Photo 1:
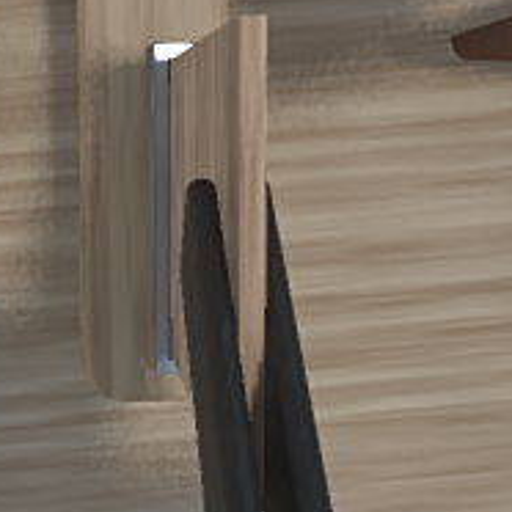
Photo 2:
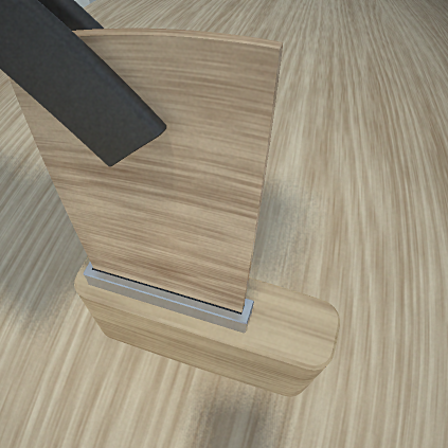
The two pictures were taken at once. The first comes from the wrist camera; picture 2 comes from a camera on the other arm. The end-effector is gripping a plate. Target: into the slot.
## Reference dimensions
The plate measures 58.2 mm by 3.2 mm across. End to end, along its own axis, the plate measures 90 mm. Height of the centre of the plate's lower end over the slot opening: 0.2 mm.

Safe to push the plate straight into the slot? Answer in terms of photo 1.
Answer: Yes. It's lined up and straight, so push it straight in.
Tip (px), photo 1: (178, 209)
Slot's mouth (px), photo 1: (179, 211)
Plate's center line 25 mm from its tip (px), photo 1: (192, 220)
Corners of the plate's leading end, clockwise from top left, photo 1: (170, 58), (186, 58), (187, 356), (171, 356)
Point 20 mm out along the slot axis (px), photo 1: (190, 220)
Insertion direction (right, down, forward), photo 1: [-0.02, -0.11, 0.99]
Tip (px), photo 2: (164, 285)
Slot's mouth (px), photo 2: (164, 285)
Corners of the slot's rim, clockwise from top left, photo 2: (96, 261), (244, 304), (241, 314), (91, 269)
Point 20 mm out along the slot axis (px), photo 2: (156, 253)
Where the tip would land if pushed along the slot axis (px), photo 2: (164, 285)
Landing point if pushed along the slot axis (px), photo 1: (178, 209)
